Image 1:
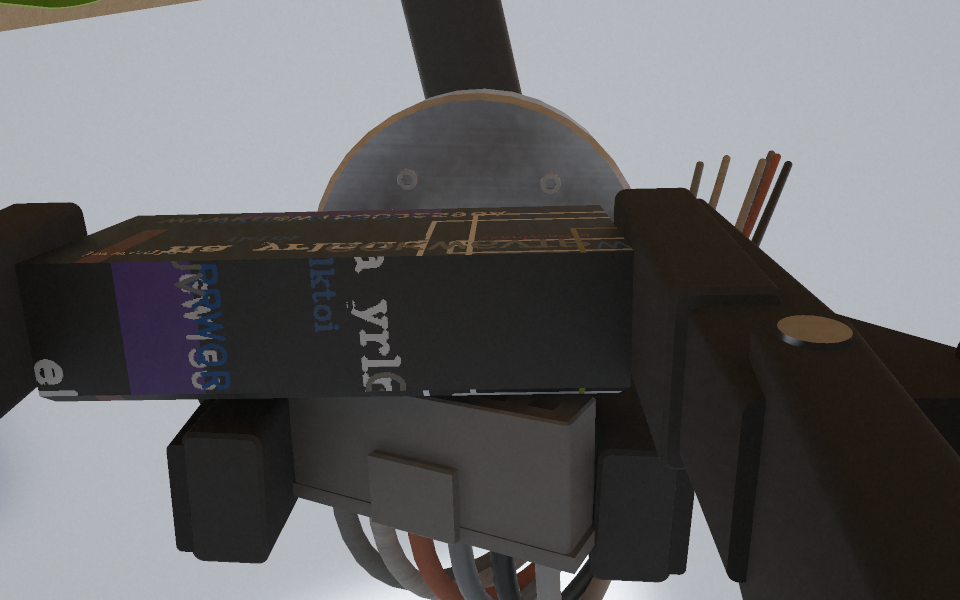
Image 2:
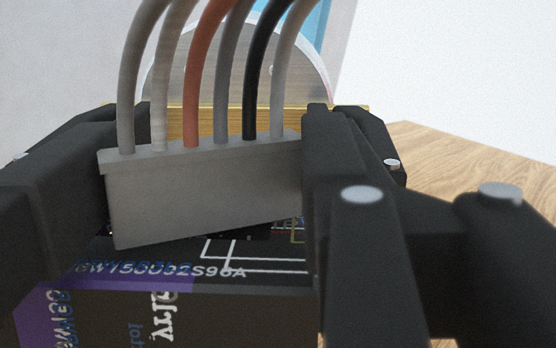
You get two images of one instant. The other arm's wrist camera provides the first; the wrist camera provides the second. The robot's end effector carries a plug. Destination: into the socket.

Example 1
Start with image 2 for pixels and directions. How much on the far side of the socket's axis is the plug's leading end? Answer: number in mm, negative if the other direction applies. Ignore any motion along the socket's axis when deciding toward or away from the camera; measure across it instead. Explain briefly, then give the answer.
Image 2: leading end at (210, 224), socket at (179, 228)
Image 1: leading end at (430, 382), socket at (369, 373)
Let g be the gap along the axis, d the offset away from image 2's camera, and s the offset to the right in image 2
s ≈ 6.7 mm
In image 2 it looks 0.1 mm out along the axis: 0.9 g + 0.44 d - 0.02 s = 0.1
In image 1 it looks 7.1 mm across the axis (right is positive): -0.42 d + 0.91 s = 7.1
Solving: g = 1.4 mm, d = -2.4 mm
Answer: -2.4
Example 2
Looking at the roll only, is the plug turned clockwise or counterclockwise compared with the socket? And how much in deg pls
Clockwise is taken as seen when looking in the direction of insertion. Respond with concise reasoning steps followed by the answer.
Across its leading end, its midline runs from (113, 242) to (294, 209)
Matched to the socket, that would run from (120, 222) to (303, 226)
So it's rolled about 27° counterclockwise
Answer: counterclockwise, 27°
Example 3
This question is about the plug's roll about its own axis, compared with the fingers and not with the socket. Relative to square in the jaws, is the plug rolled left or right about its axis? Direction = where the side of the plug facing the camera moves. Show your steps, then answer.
Across its leading end, its midline runs from (113, 242) to (294, 209)
Square in the fingers, that would run from (119, 223) to (303, 225)
So it's rolled about 25° right
Answer: right
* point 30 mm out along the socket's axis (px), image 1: (385, 592)
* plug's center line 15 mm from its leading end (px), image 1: (436, 494)
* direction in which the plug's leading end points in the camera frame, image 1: [-0.03, -0.96, -0.27]
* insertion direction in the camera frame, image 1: [-0.03, -0.96, -0.27]
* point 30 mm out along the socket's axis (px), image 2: (167, 87)
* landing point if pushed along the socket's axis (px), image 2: (211, 230)
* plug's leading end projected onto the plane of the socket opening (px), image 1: (430, 370)
